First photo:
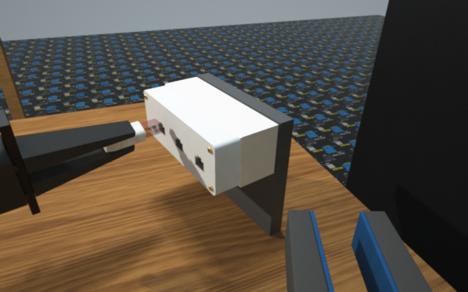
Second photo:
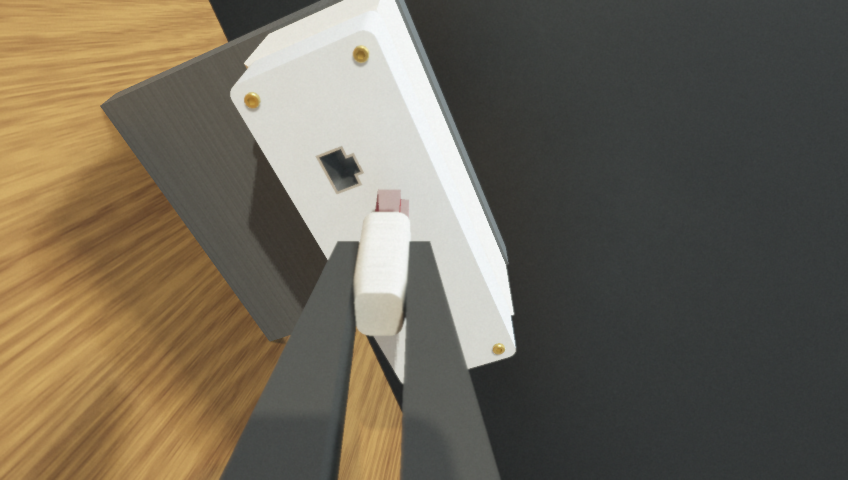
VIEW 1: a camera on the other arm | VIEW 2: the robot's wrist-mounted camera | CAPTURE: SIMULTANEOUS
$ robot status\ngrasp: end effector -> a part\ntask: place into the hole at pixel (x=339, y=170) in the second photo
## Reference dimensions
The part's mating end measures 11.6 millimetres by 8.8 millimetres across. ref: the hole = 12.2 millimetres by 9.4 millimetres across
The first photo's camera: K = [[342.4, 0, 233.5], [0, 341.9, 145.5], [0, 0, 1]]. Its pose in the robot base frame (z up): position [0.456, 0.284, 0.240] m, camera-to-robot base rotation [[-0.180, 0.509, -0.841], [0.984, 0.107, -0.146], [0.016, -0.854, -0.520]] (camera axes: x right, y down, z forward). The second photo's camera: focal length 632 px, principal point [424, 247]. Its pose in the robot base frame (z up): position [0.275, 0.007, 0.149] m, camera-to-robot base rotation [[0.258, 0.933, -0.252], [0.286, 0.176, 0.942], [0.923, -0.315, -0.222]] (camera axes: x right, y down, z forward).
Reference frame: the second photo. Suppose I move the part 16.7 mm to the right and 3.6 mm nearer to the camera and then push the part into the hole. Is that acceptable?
No. That move goes the wrong way. Tilt the part's back end 3° nearer to the camera, pivoting on its tip. Turn it 23° anticlockwise, as seen from its back end. Shift the part 16.7 mm to the left and 3.6 mm nearer to the camera. Then push it straight in.

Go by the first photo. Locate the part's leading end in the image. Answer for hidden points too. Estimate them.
[158, 125]

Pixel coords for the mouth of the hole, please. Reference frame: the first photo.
[161, 129]

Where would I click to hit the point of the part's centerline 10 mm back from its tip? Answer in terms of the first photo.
[147, 129]

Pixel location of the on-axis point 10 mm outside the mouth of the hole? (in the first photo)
[151, 131]

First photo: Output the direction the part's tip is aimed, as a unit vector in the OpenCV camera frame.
[0.79, -0.32, 0.52]

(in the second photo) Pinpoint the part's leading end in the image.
[390, 206]

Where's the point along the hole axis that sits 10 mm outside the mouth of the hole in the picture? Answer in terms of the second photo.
[334, 186]

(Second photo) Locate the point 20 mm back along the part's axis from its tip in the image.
[386, 245]

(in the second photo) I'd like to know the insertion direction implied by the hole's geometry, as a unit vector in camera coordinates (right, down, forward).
[0.02, -0.54, 0.84]

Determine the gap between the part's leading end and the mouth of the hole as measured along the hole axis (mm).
8.1

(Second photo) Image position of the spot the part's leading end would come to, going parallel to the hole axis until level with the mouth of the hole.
[391, 192]

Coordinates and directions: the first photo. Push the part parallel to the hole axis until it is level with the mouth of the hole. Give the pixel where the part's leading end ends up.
[166, 123]

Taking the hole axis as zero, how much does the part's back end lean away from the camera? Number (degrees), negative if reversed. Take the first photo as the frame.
-2

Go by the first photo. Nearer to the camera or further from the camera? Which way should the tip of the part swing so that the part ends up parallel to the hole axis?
Nearer
